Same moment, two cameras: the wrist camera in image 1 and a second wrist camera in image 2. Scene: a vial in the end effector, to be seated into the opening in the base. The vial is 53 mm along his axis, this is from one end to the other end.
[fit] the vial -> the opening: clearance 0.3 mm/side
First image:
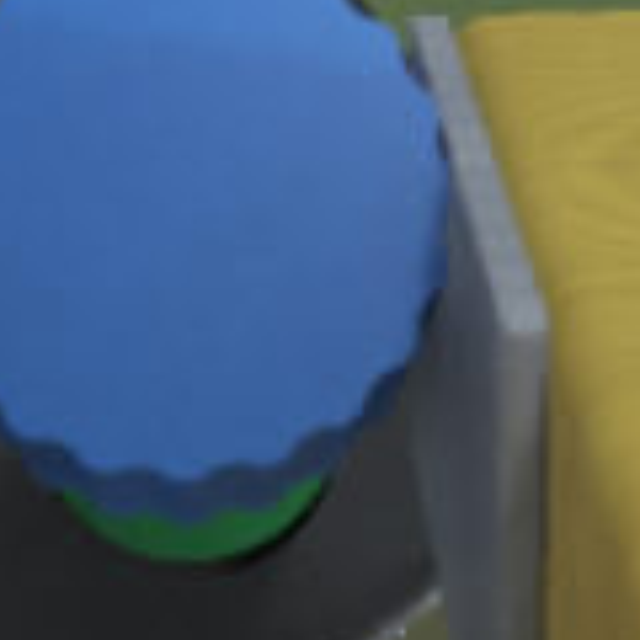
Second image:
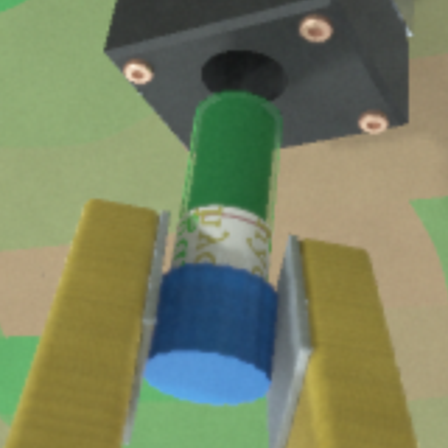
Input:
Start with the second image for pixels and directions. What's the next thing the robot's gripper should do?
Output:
It's lined up and straight, so guide it straight in.
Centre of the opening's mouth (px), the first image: (189, 426)
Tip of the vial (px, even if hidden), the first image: (188, 406)
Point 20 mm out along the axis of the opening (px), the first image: (186, 370)
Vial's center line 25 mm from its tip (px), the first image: (184, 326)
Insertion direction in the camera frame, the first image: [-0.01, 0.30, 0.95]
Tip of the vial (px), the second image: (239, 114)
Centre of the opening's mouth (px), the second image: (244, 78)
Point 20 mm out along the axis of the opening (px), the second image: (233, 161)
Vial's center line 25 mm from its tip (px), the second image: (225, 227)
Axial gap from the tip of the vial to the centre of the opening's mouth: 9.2 mm
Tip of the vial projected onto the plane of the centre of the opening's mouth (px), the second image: (244, 77)
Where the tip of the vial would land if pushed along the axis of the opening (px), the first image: (190, 430)
